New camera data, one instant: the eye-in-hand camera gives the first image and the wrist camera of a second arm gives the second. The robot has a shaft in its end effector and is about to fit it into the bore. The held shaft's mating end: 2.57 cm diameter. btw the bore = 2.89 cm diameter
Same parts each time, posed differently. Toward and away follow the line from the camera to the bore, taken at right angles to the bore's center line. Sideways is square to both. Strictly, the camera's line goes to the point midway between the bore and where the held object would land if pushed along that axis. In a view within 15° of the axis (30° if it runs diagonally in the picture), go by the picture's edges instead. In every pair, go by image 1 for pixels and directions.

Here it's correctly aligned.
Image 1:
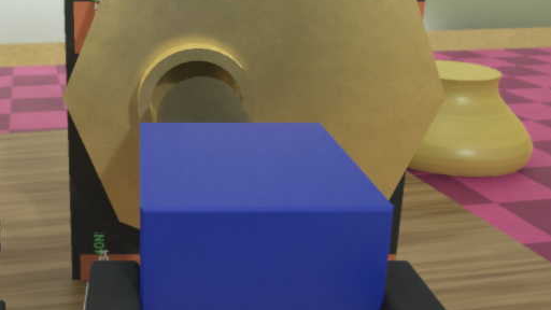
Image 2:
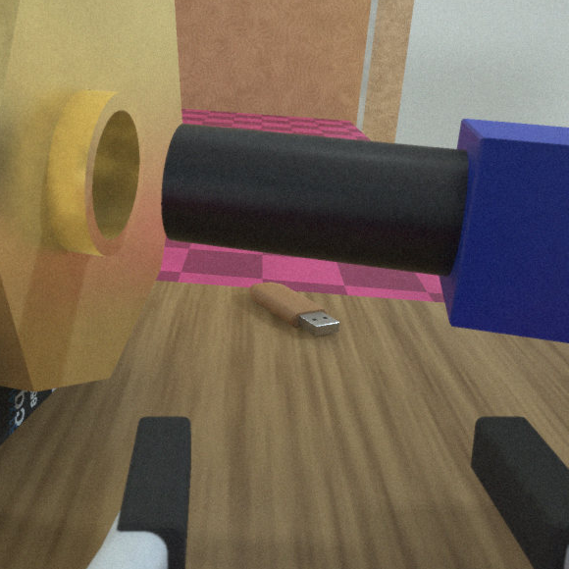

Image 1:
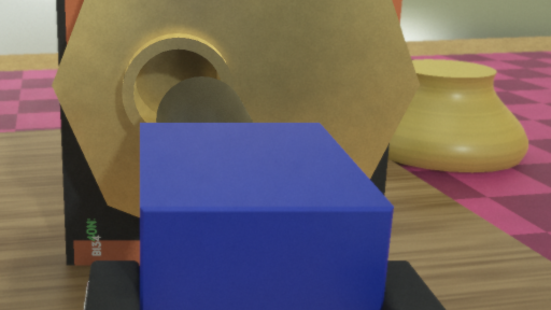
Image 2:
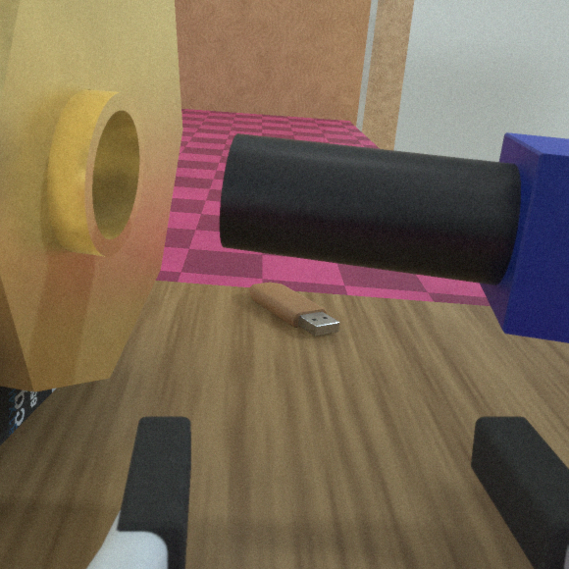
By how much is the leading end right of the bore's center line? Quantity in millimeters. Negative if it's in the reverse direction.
5.8

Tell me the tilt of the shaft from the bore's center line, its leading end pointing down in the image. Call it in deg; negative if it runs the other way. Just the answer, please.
-1
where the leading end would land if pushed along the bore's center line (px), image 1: (195, 98)
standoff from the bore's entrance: 25.0 mm

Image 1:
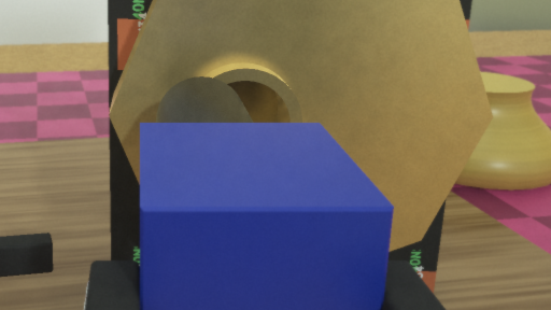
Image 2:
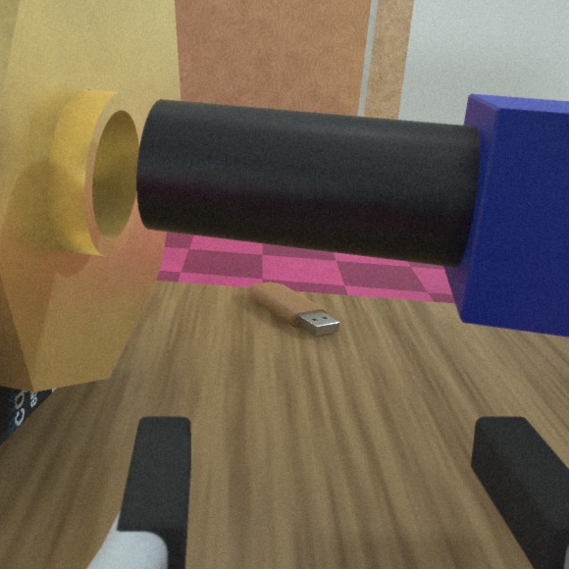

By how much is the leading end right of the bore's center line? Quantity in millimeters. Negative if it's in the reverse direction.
-11.5

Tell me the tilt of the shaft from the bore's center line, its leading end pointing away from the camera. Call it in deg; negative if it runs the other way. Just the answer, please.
0
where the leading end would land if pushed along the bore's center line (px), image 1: (197, 106)
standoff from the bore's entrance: 13.7 mm

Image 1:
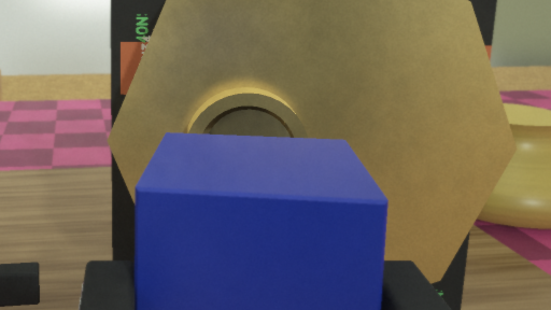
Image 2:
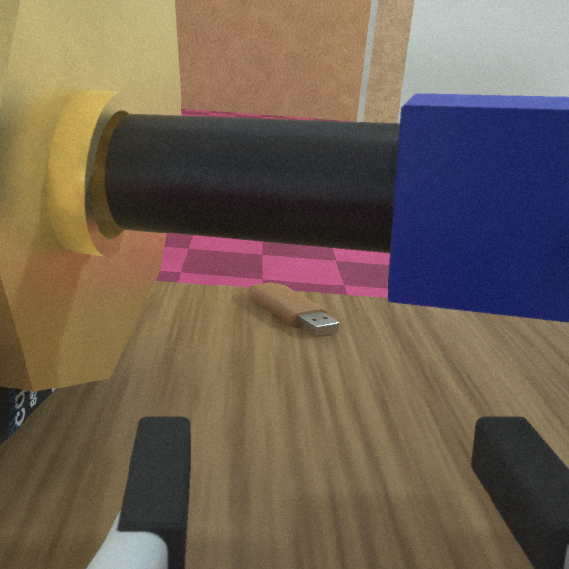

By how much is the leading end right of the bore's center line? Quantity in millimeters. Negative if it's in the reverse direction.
0.5

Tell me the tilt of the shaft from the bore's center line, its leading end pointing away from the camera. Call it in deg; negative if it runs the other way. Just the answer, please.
5
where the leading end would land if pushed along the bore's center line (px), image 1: (247, 149)
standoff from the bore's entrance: 3.1 mm

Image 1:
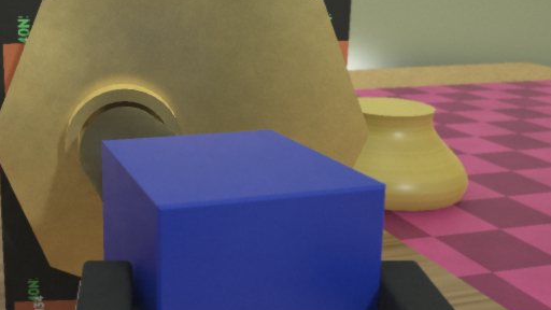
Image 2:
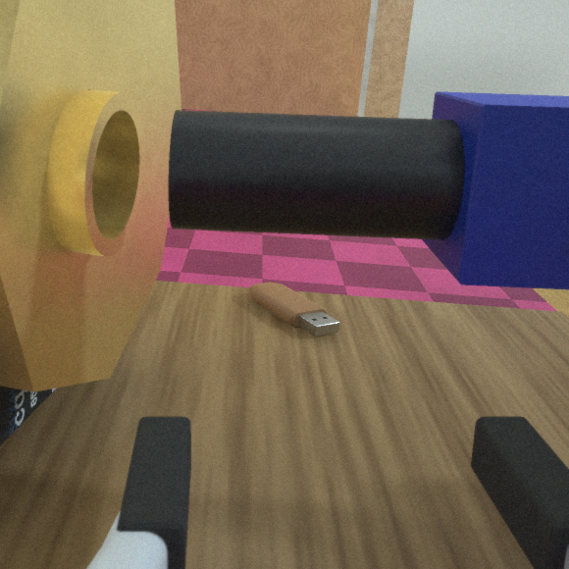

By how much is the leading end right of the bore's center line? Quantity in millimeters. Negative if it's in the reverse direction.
-0.3

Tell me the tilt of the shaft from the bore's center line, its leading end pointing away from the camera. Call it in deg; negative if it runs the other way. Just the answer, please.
1
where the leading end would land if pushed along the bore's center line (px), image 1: (122, 138)
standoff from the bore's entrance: 13.3 mm
